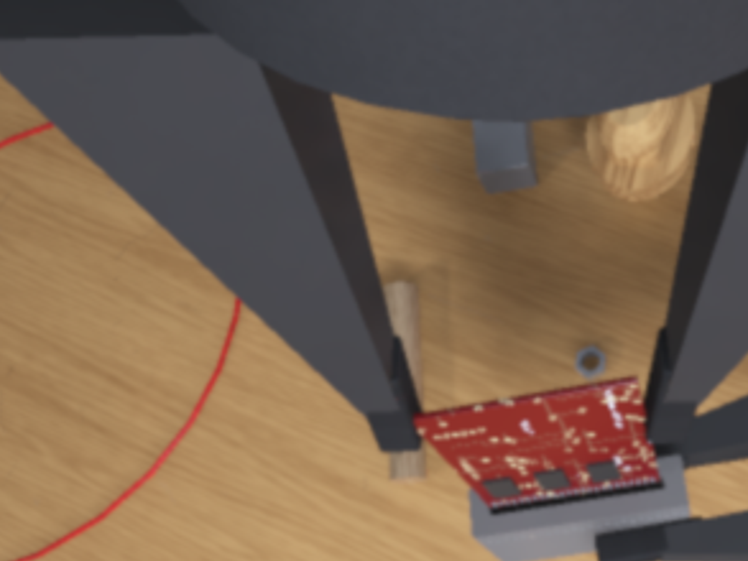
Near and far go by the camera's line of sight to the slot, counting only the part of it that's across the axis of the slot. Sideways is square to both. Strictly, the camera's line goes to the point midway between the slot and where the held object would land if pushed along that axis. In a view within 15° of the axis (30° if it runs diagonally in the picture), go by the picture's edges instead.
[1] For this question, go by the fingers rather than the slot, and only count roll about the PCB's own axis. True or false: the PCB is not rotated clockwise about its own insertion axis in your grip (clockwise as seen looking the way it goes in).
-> True
